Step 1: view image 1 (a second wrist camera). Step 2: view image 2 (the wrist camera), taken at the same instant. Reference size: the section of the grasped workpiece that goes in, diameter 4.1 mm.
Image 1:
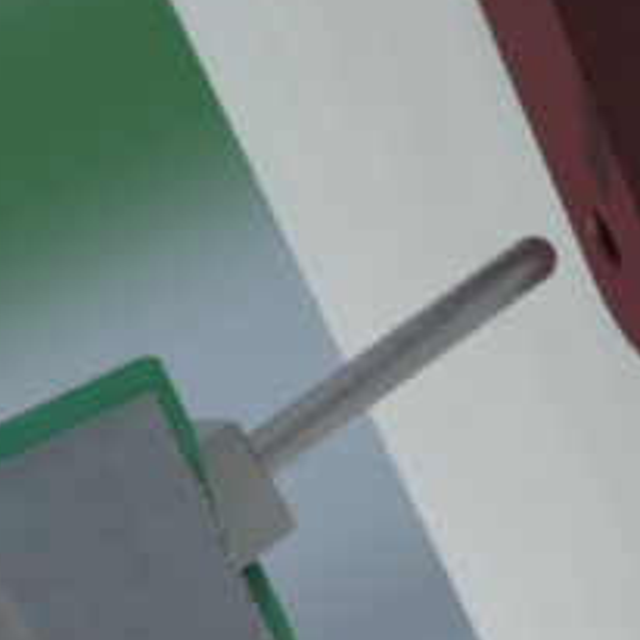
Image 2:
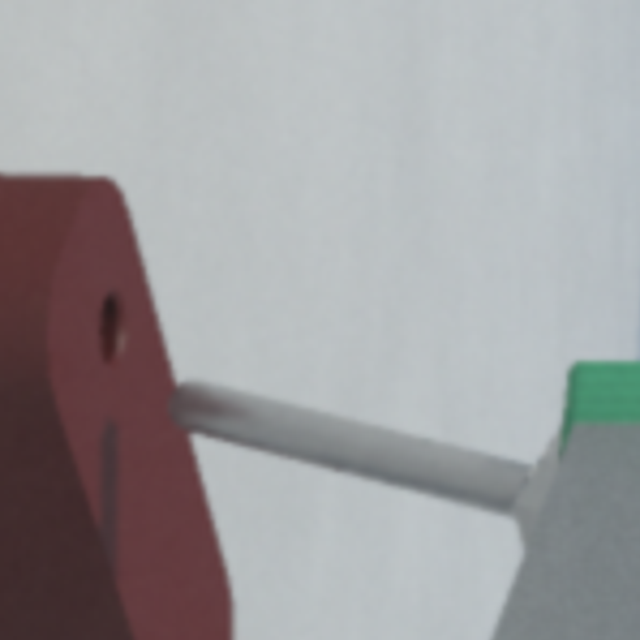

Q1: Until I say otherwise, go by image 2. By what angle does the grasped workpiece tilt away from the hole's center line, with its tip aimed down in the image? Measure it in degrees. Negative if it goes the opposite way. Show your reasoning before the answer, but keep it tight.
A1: Tip at [173, 400]
30 mm back along its center line: [518, 490]
If it were straight, that would be at [563, 412]
The difference has a component of 75.2 px down in the image
At about 13.54 px/mm, that's 75.2 / 13.54 = 5.6 mm
Its rear end leans asin(5.6 / 30) = 11° that way, so its tip points up in the image
Final answer: -11

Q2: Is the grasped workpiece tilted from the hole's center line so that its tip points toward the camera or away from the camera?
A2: Away

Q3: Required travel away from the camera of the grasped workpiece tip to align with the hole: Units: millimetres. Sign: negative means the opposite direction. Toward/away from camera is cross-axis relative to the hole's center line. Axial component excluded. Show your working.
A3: Image 2: tip at [173, 400], hole at [113, 329]
Image 1: tip at [549, 247], hole at [603, 239]
Let g be the gap along the axis, d the offset away from image 2's camera, and s the offset downward in image 2
s ≈ 5.3 mm
In image 2 it looks 4.6 mm out along the axis: 0.95 g + 0.31 d - 0.01 s = 4.6
In image 1 it looks -1.4 mm across the axis (down is positive): -0.84 d - 0.54 s = -1.4
Solving: g = 5.5 mm, d = -1.7 mm
Final answer: 1.7
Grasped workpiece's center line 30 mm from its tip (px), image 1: [268, 450]
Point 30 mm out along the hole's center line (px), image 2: [498, 340]
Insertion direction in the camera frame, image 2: [-1.00, -0.03, 0.04]
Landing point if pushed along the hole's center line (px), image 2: [103, 398]
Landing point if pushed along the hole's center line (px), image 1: [611, 217]

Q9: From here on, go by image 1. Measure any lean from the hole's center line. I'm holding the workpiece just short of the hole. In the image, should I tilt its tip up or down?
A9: Down
